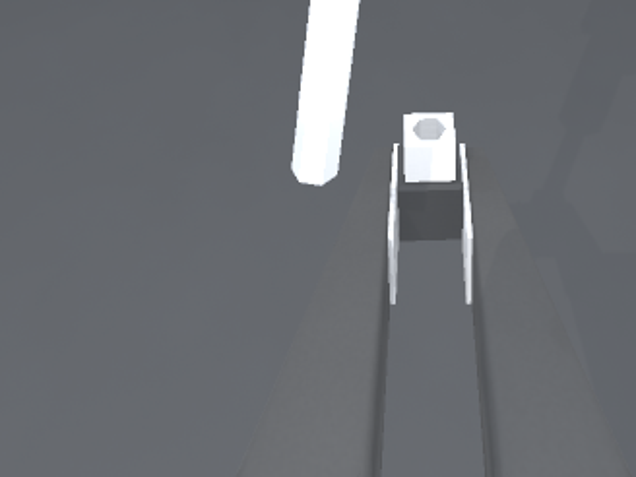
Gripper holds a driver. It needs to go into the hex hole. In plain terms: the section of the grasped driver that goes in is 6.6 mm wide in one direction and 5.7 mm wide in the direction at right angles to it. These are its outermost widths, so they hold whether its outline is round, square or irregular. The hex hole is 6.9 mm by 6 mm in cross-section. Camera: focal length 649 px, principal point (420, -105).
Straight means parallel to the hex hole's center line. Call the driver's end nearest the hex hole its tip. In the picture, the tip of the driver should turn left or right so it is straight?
right
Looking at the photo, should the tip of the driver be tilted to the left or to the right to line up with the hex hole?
To the right.
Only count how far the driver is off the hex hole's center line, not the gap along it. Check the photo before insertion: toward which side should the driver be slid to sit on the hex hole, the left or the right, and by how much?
The right, 19.3 mm
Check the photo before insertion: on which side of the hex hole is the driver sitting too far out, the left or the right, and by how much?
The left, 19.3 mm
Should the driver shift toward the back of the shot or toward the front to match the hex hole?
Toward the back
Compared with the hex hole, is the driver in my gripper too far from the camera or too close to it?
It's too close to the camera.
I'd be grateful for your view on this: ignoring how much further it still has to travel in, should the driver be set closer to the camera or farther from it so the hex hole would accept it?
farther
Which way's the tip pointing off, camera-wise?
Toward the camera.
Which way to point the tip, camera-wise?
Away from the camera.
